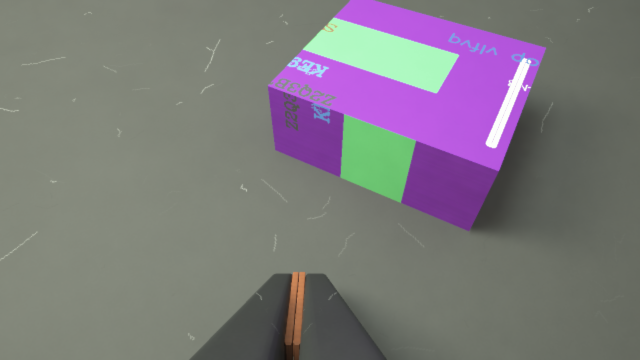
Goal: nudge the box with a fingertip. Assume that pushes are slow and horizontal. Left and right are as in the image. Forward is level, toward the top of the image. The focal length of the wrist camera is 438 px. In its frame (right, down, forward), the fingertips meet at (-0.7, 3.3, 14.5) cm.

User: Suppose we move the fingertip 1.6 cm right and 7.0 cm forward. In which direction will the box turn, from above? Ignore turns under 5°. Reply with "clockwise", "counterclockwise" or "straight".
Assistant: clockwise

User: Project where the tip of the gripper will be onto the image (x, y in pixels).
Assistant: (341, 130)
